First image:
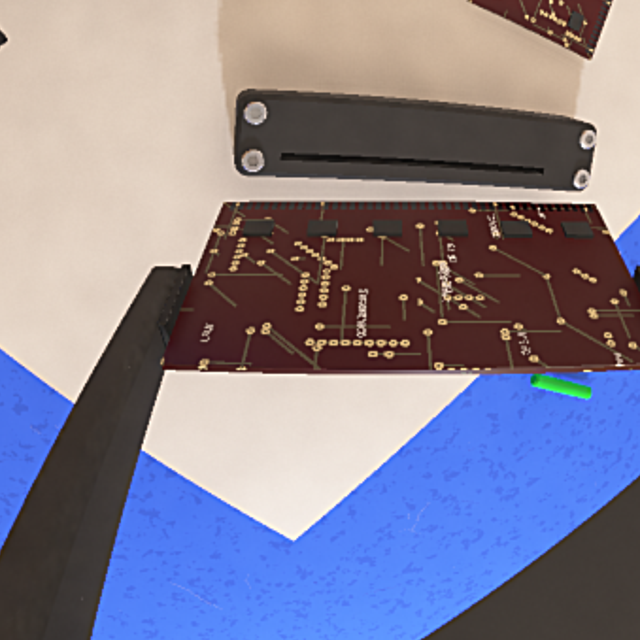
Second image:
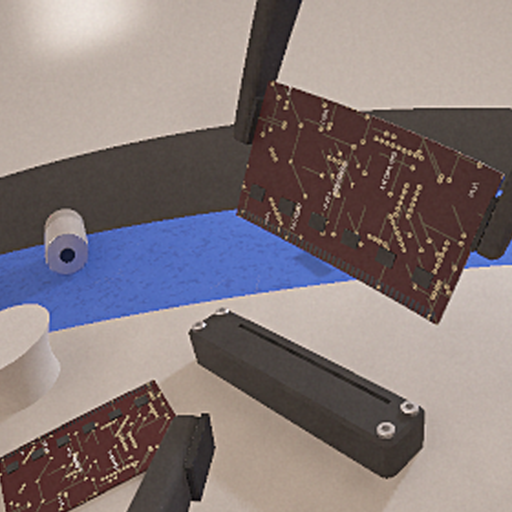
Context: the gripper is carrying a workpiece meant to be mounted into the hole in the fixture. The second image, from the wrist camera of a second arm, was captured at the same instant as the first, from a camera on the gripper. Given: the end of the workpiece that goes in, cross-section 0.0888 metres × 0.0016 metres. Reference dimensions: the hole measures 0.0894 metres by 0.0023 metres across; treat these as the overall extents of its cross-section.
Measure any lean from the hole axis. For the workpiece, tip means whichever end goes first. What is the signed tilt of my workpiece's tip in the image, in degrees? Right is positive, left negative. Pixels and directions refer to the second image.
-21°

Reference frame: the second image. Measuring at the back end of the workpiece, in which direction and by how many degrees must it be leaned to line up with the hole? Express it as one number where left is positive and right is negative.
+21°

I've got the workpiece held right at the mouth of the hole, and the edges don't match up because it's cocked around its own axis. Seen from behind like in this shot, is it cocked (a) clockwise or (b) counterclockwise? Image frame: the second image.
b

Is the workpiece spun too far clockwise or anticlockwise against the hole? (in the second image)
anticlockwise

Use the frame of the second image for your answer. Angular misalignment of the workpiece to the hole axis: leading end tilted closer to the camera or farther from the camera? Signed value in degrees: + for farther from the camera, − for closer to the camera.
-2

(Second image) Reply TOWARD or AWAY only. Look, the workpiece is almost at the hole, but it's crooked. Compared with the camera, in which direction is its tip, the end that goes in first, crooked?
TOWARD

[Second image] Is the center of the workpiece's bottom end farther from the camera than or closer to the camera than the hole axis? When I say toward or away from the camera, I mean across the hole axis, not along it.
Closer

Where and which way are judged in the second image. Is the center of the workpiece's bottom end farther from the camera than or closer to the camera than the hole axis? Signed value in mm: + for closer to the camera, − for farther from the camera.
13.9
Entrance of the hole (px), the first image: (421, 162)
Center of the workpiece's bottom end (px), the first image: (411, 203)
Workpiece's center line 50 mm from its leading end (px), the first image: (420, 356)
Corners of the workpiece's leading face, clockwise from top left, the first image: (232, 201), (586, 203), (585, 209), (233, 207)
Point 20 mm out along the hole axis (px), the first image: (442, 176)
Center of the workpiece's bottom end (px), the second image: (329, 263)
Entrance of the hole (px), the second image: (306, 359)
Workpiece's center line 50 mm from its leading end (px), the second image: (373, 128)
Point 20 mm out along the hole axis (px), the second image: (300, 320)
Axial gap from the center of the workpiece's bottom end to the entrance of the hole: 52.2 mm
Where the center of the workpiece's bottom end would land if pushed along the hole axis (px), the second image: (340, 376)
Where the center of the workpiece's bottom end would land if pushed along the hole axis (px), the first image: (363, 160)
